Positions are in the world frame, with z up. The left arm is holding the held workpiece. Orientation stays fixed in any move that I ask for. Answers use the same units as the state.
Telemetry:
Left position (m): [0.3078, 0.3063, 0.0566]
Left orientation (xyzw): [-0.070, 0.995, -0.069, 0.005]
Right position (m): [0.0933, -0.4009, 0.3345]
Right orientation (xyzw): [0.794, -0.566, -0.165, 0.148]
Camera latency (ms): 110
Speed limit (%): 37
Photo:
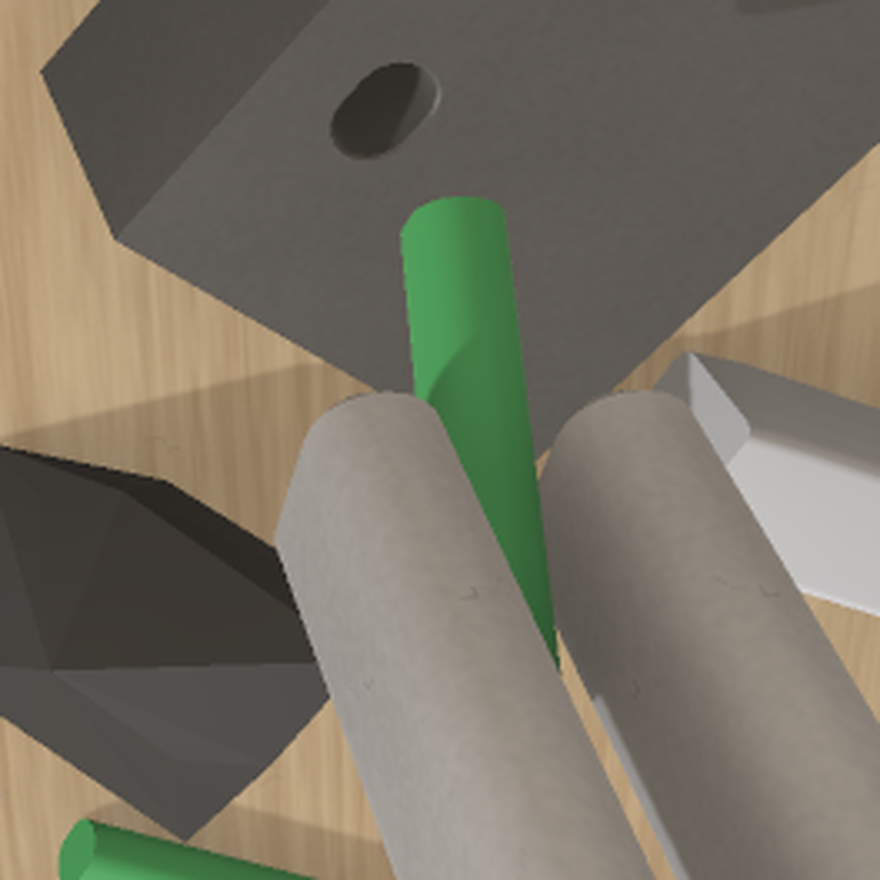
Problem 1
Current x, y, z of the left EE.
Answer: [0.3078, 0.3063, 0.0566]

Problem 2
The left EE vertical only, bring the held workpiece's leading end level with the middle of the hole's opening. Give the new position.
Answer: [0.3078, 0.3063, 0.0425]

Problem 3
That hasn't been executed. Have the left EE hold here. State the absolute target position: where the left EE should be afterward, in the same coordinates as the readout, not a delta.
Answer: [0.3078, 0.3063, 0.0566]
